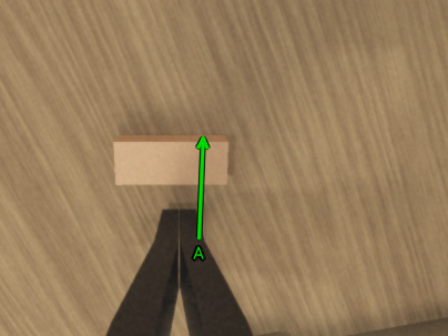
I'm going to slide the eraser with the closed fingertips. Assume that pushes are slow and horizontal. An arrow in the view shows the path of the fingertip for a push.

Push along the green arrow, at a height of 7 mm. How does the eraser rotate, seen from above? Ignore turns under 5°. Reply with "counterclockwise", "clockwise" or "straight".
counterclockwise
